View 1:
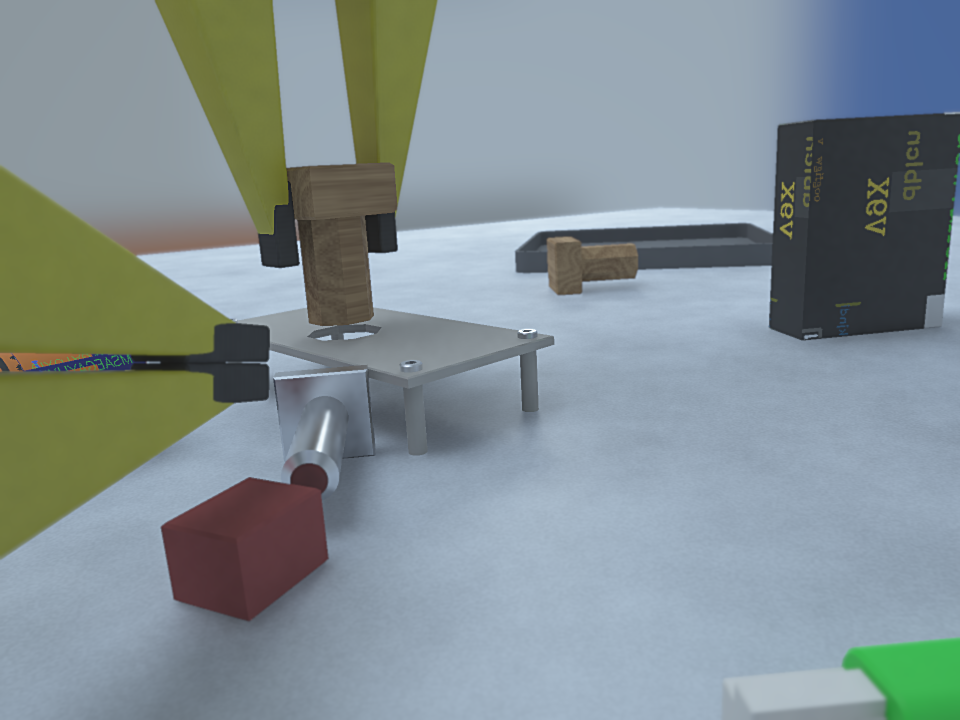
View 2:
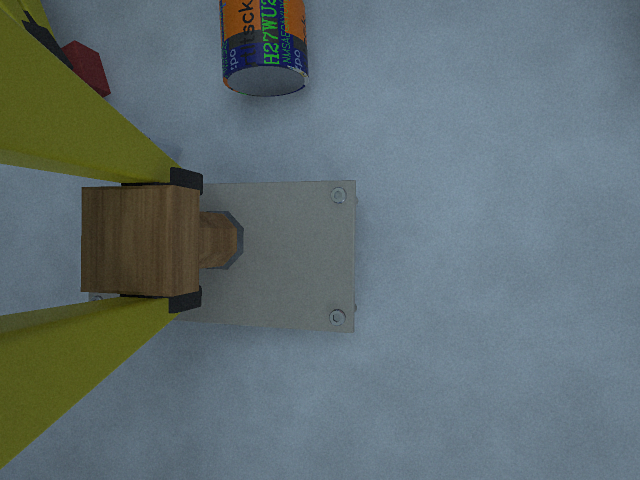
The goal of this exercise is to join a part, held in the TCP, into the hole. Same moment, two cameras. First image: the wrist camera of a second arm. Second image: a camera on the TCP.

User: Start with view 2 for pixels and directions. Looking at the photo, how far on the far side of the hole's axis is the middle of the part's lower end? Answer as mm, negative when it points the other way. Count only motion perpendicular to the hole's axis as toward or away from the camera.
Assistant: -0.8
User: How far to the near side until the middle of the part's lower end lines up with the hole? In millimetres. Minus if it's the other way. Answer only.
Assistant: -0.8
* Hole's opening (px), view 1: (344, 331)
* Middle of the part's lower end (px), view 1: (341, 319)
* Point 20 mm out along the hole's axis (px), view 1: (338, 269)
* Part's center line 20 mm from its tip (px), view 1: (335, 256)
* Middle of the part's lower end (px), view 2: (213, 239)
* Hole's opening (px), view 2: (217, 240)
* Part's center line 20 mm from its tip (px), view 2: (182, 239)
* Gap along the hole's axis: 4.0 mm
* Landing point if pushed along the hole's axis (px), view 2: (219, 239)
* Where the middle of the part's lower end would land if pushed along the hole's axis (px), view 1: (343, 331)
